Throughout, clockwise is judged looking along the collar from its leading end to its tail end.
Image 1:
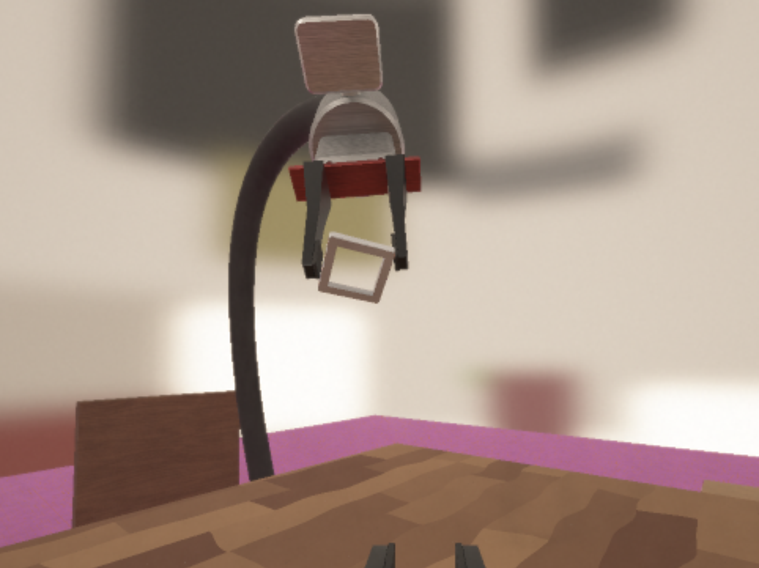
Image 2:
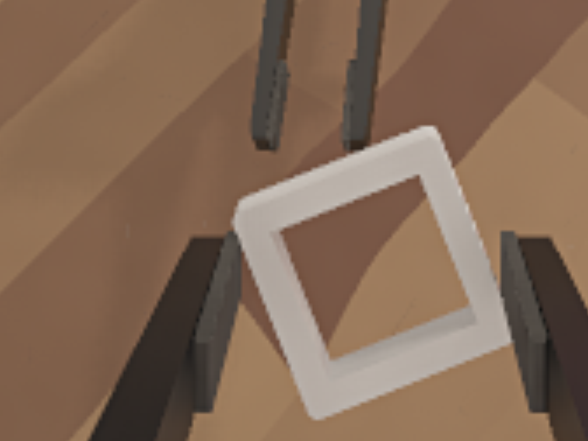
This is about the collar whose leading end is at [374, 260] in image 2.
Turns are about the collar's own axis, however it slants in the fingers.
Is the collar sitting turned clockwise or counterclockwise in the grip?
Clockwise
